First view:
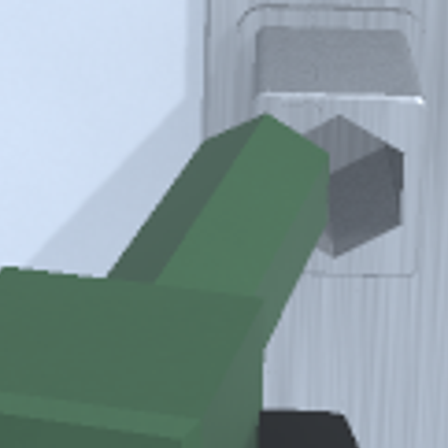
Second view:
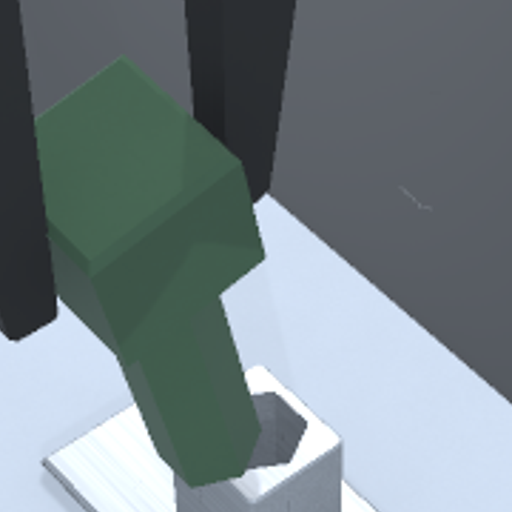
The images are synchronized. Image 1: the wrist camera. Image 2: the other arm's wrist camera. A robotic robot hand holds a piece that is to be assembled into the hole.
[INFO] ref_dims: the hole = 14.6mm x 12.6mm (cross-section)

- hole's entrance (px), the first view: [336, 187]
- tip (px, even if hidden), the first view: [266, 178]
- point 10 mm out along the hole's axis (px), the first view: [340, 221]
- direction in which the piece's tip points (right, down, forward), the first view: [0.27, -0.30, 0.92]
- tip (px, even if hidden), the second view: [210, 444]
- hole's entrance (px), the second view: [255, 430]
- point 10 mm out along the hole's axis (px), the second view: [254, 383]
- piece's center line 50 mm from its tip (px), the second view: [136, 241]
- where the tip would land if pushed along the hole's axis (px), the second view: [210, 451]
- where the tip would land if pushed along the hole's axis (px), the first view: [266, 174]

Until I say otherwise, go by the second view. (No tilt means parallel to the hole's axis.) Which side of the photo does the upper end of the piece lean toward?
The left.

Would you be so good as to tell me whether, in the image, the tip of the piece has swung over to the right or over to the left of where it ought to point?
It has swung 8° over to the right.

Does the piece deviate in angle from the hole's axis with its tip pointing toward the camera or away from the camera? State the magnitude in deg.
away, 11°

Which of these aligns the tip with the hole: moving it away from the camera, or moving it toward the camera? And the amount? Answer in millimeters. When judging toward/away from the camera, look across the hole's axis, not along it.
away, 3.2 mm

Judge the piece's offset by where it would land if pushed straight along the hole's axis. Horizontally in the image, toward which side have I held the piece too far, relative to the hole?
The left.

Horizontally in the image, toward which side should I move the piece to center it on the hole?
The right.

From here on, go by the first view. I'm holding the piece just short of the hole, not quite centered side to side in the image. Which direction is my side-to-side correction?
Rightward.

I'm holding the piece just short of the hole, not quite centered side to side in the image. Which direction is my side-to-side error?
Leftward.

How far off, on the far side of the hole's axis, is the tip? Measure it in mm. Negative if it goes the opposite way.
-1.7
